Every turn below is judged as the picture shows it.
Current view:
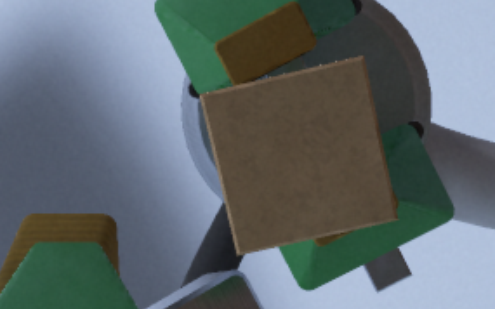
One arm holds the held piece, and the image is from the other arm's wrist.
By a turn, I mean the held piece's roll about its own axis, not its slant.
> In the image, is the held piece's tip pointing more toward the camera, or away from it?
Toward
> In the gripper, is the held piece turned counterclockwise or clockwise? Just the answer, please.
Clockwise
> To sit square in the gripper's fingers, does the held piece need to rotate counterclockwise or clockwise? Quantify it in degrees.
15° counterclockwise
